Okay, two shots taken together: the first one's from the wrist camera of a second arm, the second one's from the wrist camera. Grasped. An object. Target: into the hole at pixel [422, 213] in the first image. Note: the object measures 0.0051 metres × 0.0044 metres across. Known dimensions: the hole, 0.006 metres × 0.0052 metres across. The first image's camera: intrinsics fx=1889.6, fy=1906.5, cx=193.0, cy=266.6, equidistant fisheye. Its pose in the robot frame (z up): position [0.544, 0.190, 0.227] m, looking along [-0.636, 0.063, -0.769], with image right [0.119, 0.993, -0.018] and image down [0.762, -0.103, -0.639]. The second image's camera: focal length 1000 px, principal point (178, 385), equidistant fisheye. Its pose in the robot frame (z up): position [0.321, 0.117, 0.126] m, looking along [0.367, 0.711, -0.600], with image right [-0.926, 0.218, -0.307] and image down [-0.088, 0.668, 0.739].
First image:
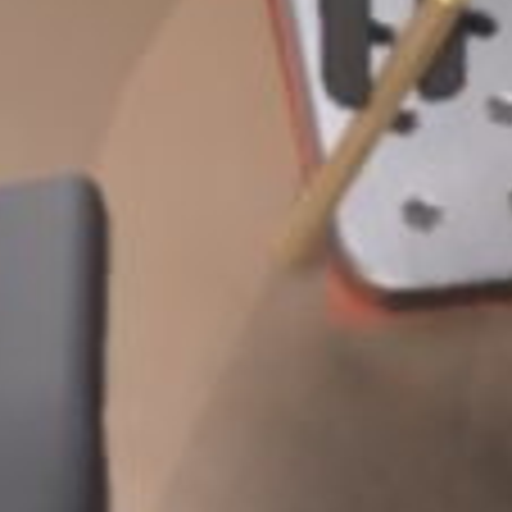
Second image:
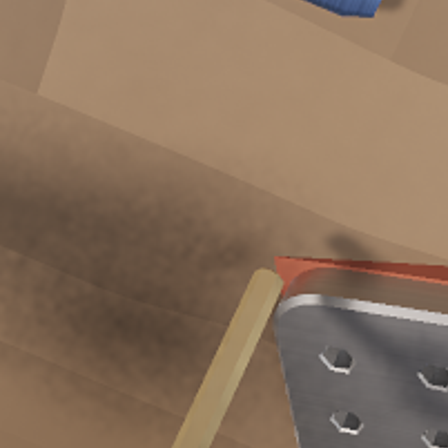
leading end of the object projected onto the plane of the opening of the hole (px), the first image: (287, 270)
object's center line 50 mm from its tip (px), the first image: (407, 59)

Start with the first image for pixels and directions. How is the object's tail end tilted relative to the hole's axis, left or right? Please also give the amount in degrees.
right, 16 deg
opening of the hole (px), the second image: (337, 359)

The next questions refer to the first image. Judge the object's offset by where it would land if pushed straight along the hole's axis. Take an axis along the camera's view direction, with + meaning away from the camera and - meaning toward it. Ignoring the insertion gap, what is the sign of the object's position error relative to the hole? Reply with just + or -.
-

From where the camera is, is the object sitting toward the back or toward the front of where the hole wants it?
front
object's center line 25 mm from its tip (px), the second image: (207, 410)
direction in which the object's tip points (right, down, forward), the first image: [-0.26, 0.49, 0.83]

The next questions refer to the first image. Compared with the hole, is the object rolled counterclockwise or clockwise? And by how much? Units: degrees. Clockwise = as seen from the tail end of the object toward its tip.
Hard to tell from this view: probably between 31 deg clockwise and 2 deg clockwise. A closer look or another angle would help.
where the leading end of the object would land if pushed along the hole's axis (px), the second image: (279, 259)

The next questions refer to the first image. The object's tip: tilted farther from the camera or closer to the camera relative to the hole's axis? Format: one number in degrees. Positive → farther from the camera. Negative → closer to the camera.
0
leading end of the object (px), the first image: (288, 255)
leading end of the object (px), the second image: (270, 275)
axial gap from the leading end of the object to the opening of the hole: 4.1 mm
